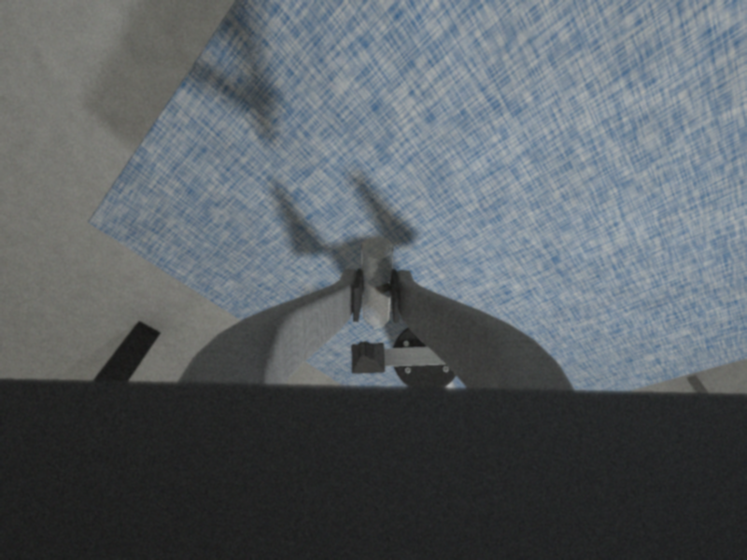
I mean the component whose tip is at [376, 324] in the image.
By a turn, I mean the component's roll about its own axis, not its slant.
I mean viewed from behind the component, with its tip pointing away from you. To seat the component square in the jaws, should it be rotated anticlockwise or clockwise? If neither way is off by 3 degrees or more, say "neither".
Clockwise
